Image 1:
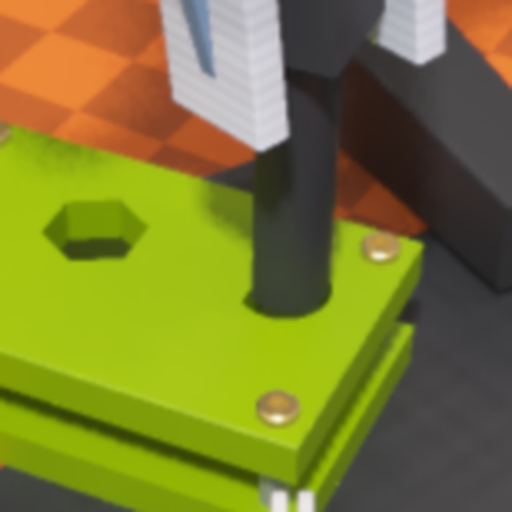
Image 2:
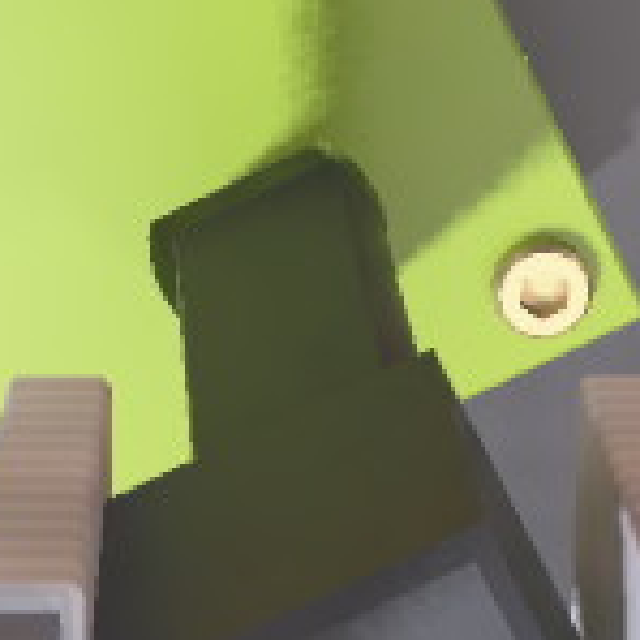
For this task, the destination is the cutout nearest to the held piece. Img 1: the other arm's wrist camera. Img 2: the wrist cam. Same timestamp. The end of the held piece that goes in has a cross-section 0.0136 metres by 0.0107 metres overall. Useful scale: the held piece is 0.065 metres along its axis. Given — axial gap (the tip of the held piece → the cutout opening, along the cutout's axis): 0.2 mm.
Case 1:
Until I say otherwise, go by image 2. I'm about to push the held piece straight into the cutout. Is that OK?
Yes. It's lined up and straight, so slide it straight in.
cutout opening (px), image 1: (284, 287)
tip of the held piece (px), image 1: (287, 285)
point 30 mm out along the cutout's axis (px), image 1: (290, 127)
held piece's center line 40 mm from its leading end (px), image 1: (296, 64)
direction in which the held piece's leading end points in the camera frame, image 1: [-0.01, 0.64, 0.76]
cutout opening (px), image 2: (268, 243)
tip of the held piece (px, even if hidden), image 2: (279, 243)
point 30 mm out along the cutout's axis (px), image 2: (302, 444)
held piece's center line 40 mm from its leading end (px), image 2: (329, 530)
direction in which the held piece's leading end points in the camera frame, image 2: [-0.05, -0.29, 0.96]
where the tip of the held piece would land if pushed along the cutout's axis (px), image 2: (279, 242)
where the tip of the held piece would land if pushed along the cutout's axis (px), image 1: (287, 285)
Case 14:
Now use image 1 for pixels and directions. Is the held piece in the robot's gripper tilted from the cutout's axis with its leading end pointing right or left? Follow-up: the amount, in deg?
0.0 deg
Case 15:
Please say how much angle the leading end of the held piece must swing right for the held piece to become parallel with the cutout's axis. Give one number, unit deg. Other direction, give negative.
0.0
